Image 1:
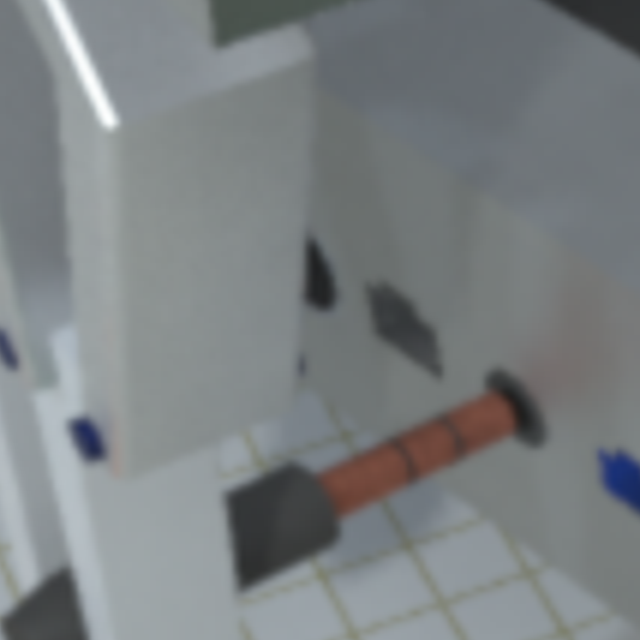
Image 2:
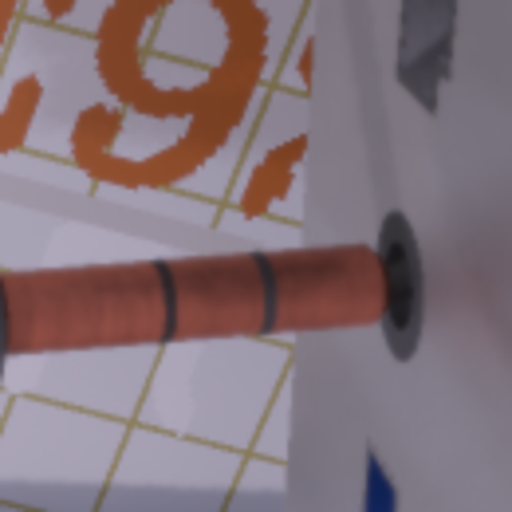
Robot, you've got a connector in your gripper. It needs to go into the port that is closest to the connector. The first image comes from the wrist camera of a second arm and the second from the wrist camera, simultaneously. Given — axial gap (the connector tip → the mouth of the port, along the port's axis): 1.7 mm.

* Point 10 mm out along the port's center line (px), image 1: [456, 447]
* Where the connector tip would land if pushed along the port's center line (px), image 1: [513, 405]
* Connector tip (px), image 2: [378, 283]
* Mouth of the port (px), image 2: [398, 285]
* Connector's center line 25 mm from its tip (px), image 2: [52, 310]

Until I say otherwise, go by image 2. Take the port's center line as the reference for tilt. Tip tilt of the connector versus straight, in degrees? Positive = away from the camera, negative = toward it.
+7°
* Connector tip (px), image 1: [503, 411]
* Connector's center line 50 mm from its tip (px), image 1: [169, 573]
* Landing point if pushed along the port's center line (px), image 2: [400, 282]
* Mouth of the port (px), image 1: [516, 409]
